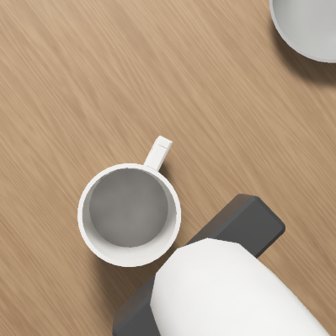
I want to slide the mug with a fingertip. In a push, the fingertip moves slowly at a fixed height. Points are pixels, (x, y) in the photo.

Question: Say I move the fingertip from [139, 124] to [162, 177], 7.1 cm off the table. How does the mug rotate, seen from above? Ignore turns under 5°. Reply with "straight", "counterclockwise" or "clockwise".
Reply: clockwise
